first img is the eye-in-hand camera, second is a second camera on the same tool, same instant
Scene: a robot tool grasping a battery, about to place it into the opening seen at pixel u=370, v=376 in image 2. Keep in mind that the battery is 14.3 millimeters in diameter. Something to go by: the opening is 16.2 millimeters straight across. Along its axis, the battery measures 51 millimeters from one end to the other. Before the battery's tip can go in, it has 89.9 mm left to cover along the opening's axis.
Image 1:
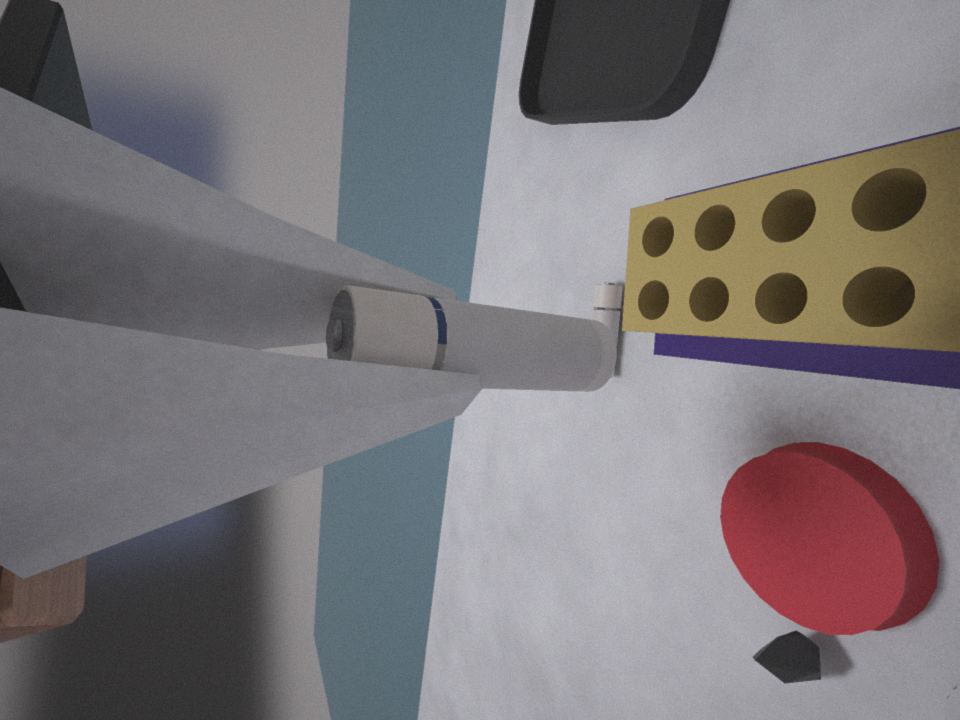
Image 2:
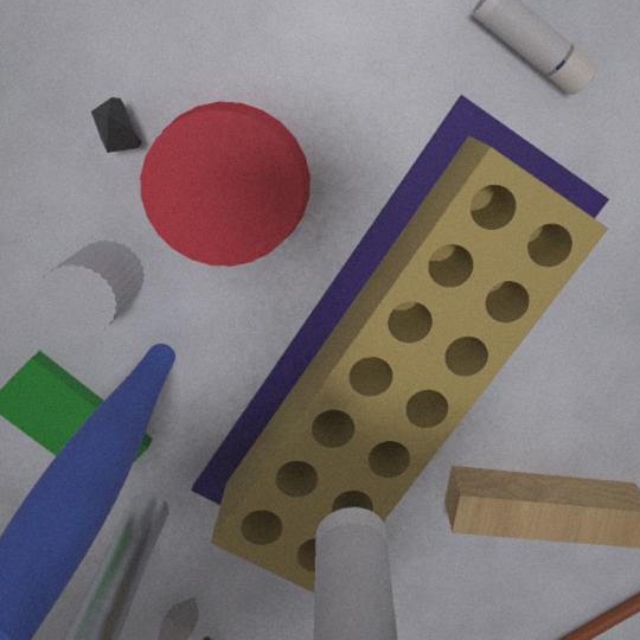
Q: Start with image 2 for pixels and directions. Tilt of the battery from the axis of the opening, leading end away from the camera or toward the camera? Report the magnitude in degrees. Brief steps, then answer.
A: If it were straight, the battery would be seen about 43° from end-on
It's seen about 49° from end-on
Its tail end leans 49 - 43 = 6° away from the camera, so its leading end points toward the camera
=> toward, 6 degrees

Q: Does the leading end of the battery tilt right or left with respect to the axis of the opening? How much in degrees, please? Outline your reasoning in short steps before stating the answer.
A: Leading end at [351, 533]
10 mm back along its center line: [352, 578]
If it were straight, that would be at [352, 575]
The difference has a component of 0.5 px right
At about 5.33 px/mm, that's 0.5 / 5.33 = 0.1 mm
Its tail end leans asin(0.1 / 10) = 1° that way, so its leading end points left
=> left, 1 degree

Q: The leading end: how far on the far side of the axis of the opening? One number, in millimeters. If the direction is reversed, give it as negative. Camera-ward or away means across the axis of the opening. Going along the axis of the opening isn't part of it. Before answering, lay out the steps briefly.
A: Image 2: leading end at [351, 533], opening at [370, 376]
Image 1: leading end at [590, 355], opening at [876, 296]
Let g be the gap along the axis, d the offset away from image 2's camera, and s the offset to the right in image 2
s ≈ -8.1 mm
In image 2 it looks 30.1 mm out along the axis: 0.5 g + 0.86 d + 0.03 s = 30.1
In image 1 it looks 40.8 mm out along the axis: 0.39 g - 0.64 d + 0.66 s = 40.8
Solving: g = 90.2 mm, d = -17.1 mm
=> -17.1
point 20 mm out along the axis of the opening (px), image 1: [836, 292]
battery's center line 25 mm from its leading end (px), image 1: [484, 346]
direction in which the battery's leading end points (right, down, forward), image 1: [0.85, 0.06, 0.53]
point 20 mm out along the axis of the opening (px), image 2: [374, 408]
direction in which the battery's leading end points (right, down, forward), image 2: [-0.08, -0.32, 0.94]
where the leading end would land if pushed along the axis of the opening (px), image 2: [345, 335]
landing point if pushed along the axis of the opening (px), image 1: [833, 356]

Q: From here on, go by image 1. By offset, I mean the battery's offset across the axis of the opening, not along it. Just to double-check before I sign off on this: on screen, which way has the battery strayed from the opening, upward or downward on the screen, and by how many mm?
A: Downward, 17.0 mm
